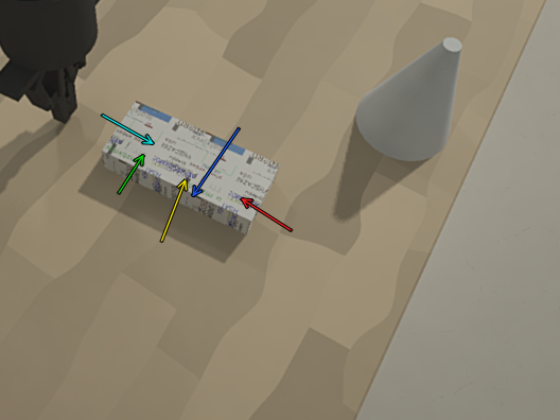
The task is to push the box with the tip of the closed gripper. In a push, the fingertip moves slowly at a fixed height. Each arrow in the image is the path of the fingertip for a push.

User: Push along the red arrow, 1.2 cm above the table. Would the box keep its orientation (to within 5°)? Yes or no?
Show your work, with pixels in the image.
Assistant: The push goes from [290, 230] to [242, 199].
In the image, it goes mostly left.
The center of mass is at [189, 165].
The push's line passes through the center of mass.
Pushing left, through the center of mass, slides it with almost no turn.
Answer: Yes
